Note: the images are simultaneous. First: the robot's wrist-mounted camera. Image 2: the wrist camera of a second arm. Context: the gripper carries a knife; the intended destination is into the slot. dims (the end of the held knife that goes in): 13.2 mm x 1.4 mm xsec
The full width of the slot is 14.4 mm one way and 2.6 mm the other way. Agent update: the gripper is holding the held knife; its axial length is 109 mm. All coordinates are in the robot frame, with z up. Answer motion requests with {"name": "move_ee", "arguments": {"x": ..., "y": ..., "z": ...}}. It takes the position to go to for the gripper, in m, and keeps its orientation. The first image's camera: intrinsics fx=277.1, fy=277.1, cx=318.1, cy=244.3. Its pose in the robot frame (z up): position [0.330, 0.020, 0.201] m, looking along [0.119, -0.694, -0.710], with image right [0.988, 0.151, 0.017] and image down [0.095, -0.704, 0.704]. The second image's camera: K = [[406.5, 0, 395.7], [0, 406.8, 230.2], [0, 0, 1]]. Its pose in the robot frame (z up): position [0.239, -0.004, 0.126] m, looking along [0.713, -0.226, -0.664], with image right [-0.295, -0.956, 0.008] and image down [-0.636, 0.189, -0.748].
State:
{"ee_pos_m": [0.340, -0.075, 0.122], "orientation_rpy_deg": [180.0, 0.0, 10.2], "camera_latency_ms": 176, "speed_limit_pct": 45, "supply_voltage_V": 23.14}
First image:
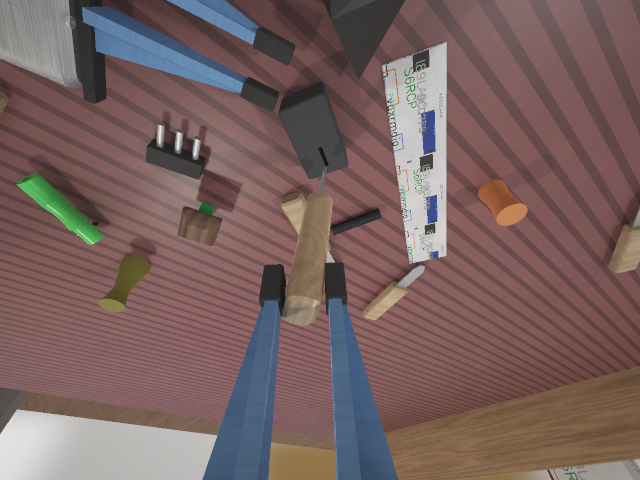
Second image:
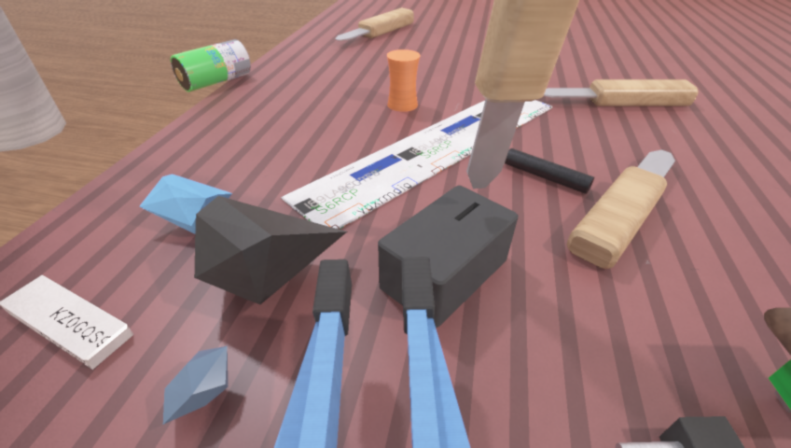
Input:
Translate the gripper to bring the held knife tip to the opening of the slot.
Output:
{"name": "move_ee", "arguments": {"x": 0.339, "y": -0.071, "z": 0.112}}
